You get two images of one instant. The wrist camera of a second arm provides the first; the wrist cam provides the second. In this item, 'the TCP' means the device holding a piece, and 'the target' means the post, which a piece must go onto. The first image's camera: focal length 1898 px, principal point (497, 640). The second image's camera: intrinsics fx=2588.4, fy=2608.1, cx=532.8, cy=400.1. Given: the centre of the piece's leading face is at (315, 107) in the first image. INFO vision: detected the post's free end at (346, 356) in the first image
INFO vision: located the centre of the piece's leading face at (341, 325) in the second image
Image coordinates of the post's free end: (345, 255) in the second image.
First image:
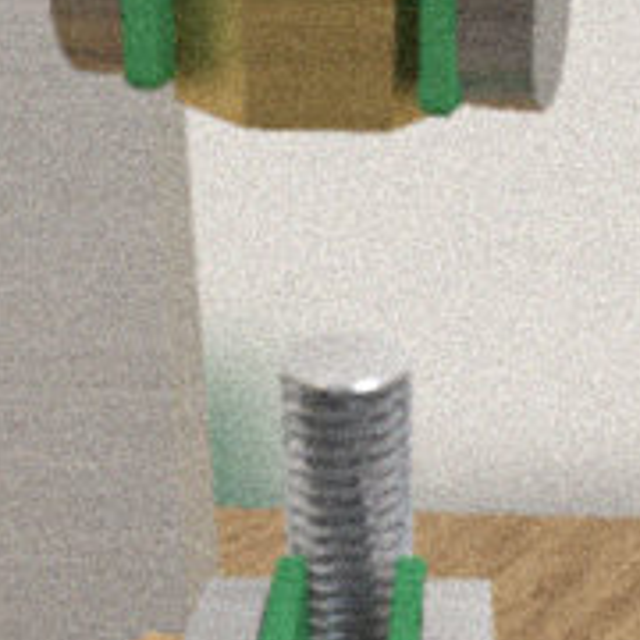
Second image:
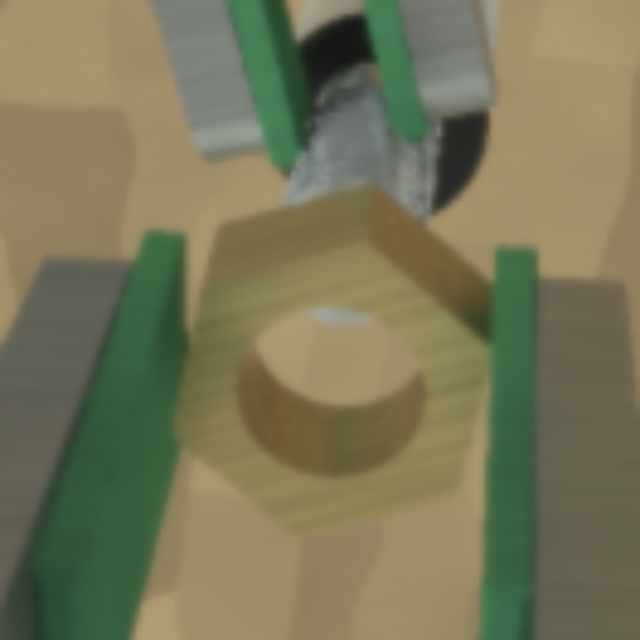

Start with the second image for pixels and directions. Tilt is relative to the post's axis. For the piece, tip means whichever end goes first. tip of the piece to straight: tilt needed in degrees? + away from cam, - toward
+6°
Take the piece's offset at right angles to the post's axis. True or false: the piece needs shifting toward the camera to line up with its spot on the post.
False
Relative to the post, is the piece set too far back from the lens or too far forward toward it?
Too far forward toward the lens, 1.7 mm.
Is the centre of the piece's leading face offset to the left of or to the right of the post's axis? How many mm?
0.6 mm right
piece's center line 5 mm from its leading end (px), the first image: (315, 8)
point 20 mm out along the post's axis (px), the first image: (338, 5)
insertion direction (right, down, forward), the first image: [-0.02, 0.83, 0.55]
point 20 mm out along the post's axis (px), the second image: (312, 394)
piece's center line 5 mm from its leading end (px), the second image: (334, 375)
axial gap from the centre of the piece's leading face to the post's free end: 15.0 mm
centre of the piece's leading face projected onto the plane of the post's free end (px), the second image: (364, 227)
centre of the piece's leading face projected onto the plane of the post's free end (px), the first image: (323, 366)
